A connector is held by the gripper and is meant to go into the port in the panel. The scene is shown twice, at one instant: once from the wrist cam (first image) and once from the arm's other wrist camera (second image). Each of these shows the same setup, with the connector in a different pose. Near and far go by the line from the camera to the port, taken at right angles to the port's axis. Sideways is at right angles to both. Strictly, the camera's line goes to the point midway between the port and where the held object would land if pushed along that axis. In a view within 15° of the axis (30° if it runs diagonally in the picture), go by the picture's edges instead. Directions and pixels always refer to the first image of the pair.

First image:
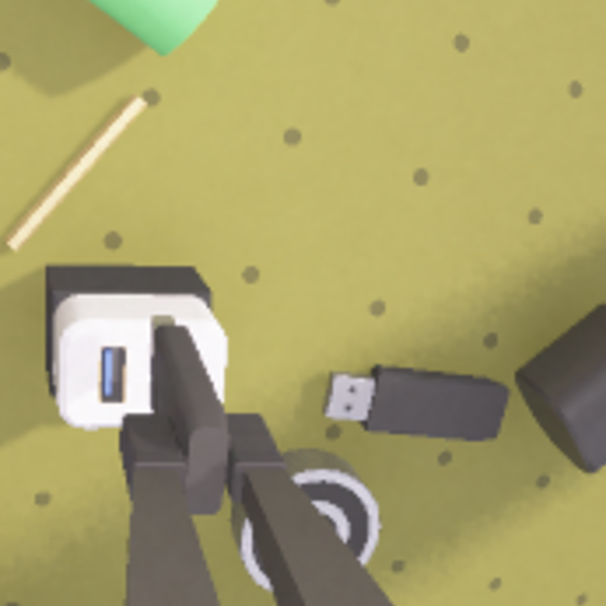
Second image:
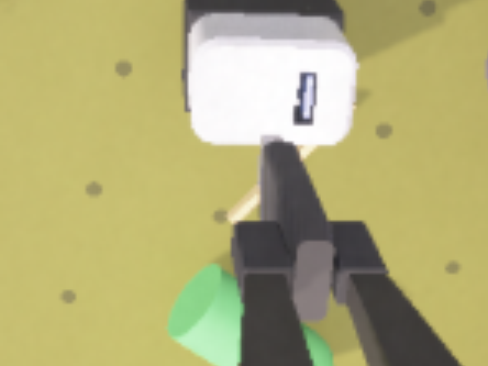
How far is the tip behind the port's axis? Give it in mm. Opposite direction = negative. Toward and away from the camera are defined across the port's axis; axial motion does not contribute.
-6
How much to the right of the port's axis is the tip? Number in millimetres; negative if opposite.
12
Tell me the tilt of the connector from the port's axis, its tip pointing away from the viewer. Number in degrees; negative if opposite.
-2
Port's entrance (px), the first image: [112, 375]
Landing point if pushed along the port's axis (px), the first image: [153, 328]

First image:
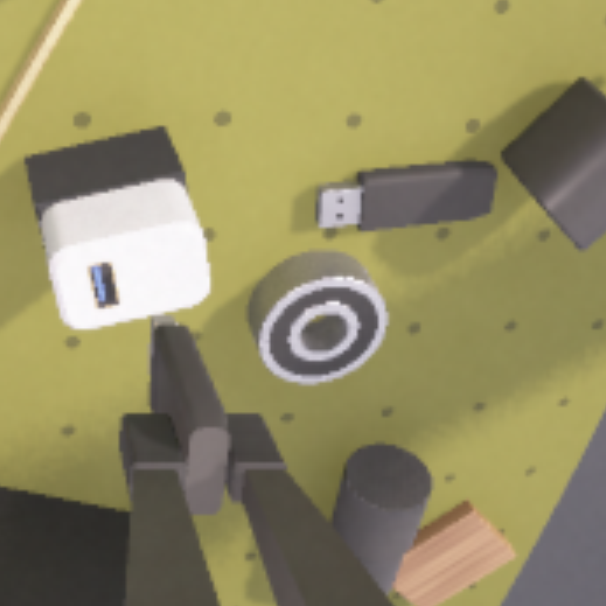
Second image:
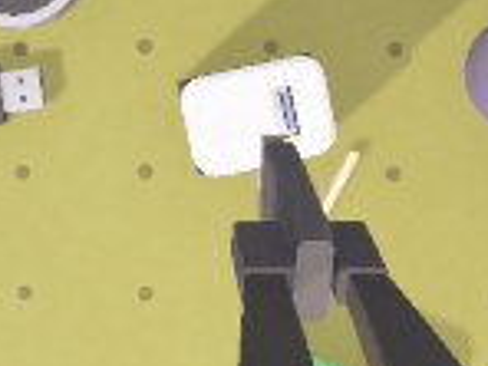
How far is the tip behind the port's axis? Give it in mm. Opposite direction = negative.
-7
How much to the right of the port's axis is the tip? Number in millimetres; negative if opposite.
8
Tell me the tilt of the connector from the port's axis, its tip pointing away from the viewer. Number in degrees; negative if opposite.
18
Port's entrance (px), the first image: [104, 285]
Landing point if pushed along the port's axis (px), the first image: [133, 252]

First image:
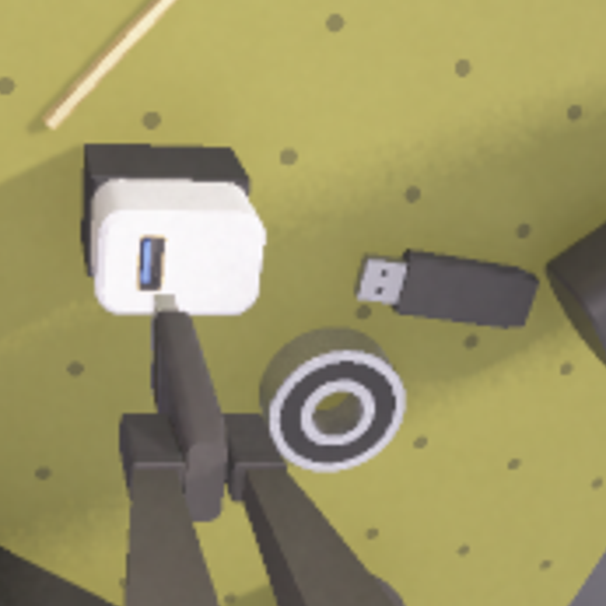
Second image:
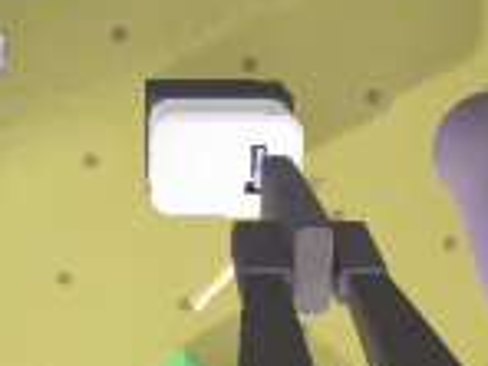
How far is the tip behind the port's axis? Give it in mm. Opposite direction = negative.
3
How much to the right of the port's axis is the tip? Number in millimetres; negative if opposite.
-1
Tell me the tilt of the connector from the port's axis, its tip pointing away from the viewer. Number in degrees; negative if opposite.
0
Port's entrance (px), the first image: [151, 263]
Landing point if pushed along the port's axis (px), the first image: [150, 277]

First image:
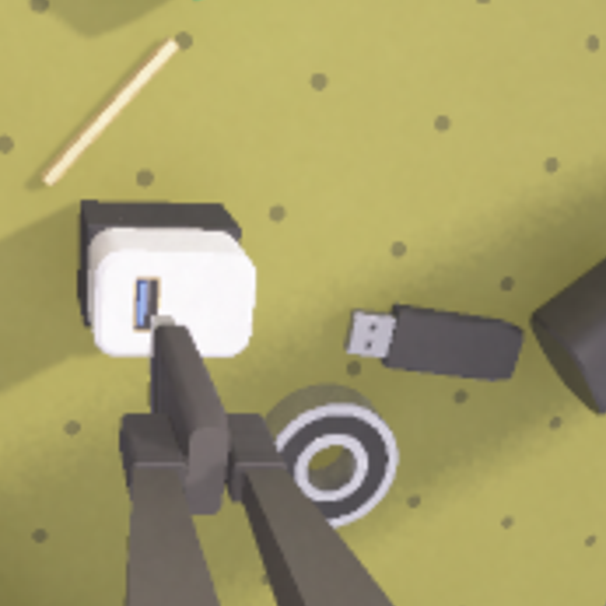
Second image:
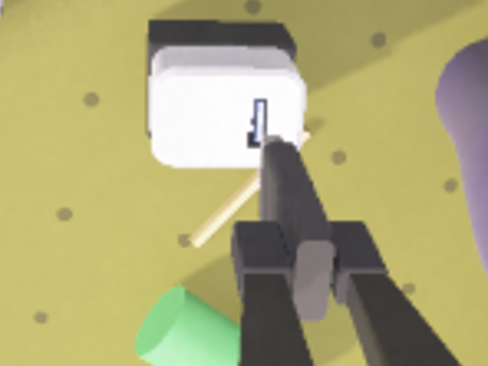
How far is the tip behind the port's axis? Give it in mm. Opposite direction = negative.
0
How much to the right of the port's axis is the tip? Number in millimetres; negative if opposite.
0
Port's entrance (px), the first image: [146, 304]
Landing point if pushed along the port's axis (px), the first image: [146, 305]
